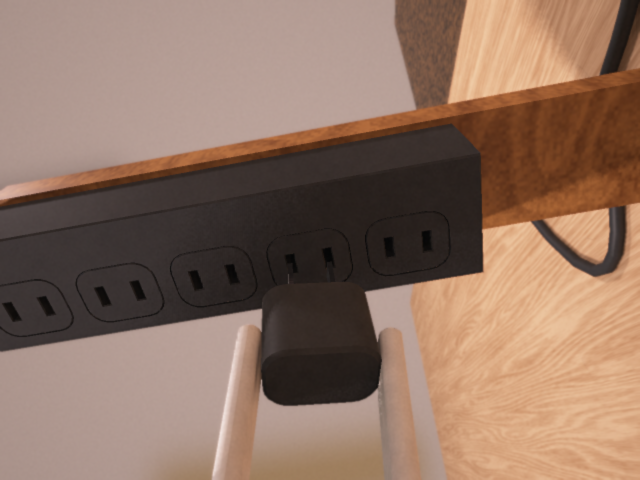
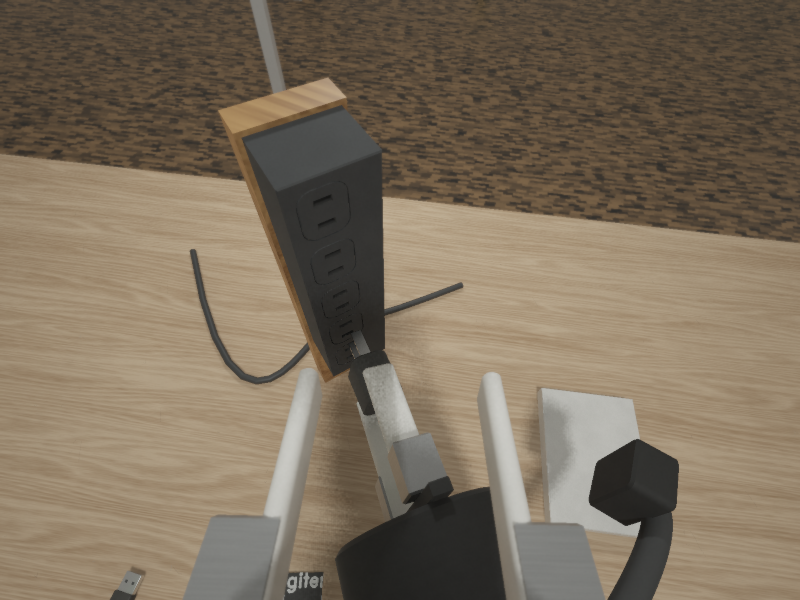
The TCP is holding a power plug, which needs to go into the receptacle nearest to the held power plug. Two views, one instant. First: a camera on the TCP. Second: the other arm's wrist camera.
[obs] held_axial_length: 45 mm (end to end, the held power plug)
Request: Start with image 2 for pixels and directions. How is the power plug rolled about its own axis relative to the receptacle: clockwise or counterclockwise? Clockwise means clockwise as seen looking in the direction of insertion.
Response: Clockwise
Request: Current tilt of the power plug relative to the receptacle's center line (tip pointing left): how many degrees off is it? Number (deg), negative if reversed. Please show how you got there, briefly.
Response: Tip at [354, 337]
20 mm back along its center line: [366, 365]
If it were straight, that would be at [370, 363]
The difference has a component of 4.3 px left
At about 1.71 px/mm, that's 4.3 / 1.71 = 2.5 mm
Its tail end leans asin(2.5 / 20) = 7° that way, so its tip points right
=> -7
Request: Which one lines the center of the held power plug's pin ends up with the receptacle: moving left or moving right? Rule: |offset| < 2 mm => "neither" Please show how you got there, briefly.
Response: Tip at [354, 337], receptacle at [346, 329]
Gap along the axis ≈ 7.2 mm
Pushed straight in, it lands at [348, 328]
Its miss has a component of 1.9 px right
Scale that way ≈ 1.63 px/mm
Offset = 1.9 / 1.63 = 1.2 mm
=> neither
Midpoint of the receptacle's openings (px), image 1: [310, 261]
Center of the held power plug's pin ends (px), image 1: [309, 269]
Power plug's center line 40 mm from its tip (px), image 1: [320, 364]
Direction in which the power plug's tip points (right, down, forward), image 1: [-0.09, -0.57, 0.82]
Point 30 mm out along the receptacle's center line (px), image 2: [370, 367]
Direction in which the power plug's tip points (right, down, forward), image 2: [-0.42, -0.79, 0.44]
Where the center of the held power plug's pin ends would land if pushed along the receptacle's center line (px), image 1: [309, 258]
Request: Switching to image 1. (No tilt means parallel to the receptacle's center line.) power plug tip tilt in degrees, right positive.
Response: -3
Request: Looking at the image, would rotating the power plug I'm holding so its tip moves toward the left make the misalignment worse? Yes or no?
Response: Yes
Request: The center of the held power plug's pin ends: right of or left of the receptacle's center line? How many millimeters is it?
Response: Left, 0.2 mm
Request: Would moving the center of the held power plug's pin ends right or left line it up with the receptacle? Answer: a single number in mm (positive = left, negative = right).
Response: -0.2
